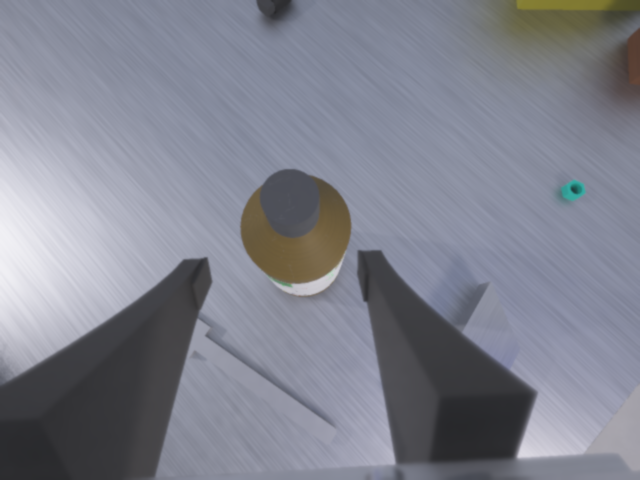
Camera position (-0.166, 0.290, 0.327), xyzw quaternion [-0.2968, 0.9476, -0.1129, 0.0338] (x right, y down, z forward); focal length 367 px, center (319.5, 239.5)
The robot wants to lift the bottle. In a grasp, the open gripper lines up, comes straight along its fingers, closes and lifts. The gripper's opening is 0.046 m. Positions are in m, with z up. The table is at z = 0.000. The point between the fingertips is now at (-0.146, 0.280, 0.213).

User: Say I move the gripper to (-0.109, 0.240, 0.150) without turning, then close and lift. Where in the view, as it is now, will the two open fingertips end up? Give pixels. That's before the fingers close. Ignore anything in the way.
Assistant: (238, 183) and (328, 179)

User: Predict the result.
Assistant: It's held firmly, and lifts cleanly.

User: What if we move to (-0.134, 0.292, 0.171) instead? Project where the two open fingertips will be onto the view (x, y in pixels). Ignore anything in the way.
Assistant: (197, 291) and (306, 285)

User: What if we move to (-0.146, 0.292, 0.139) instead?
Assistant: (238, 311) and (329, 306)
